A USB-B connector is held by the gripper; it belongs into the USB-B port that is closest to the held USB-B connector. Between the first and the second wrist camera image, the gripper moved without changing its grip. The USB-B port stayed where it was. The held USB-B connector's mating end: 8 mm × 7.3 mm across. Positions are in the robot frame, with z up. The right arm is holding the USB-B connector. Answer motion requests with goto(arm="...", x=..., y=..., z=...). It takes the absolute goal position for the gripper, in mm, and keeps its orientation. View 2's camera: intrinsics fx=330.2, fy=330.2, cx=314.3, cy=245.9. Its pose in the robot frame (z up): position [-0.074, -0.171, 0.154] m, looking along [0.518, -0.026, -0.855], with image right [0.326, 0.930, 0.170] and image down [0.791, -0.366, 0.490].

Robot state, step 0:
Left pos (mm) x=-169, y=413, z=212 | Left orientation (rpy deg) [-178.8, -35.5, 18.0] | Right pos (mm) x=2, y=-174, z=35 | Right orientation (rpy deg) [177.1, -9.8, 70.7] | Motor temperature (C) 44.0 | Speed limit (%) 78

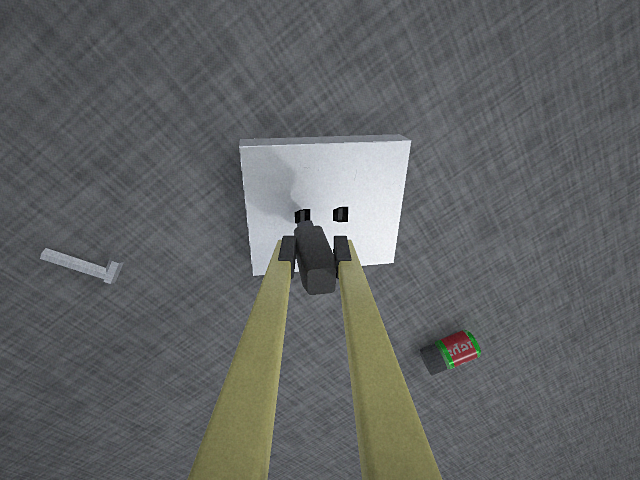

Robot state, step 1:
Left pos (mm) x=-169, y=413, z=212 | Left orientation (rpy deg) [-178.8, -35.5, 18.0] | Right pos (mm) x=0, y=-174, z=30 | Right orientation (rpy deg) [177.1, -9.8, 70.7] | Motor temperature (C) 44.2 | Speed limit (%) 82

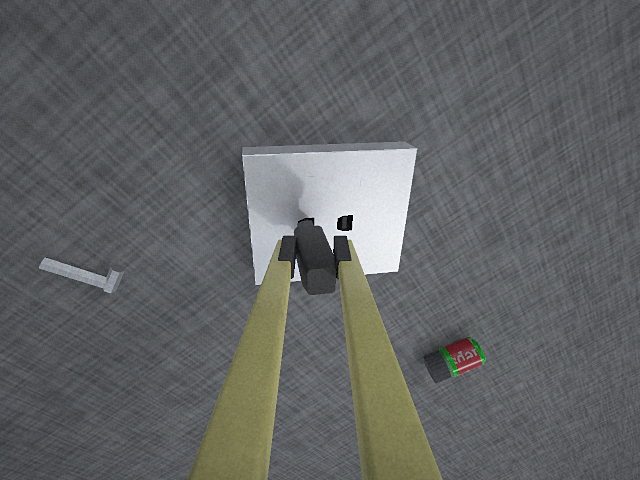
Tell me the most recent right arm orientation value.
[177.1, -9.8, 70.7]
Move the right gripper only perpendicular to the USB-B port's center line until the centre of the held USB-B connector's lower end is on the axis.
goto(arm="right", x=0, y=-173, z=30)
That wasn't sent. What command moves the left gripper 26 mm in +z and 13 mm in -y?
goto(arm="left", x=-169, y=400, z=238)
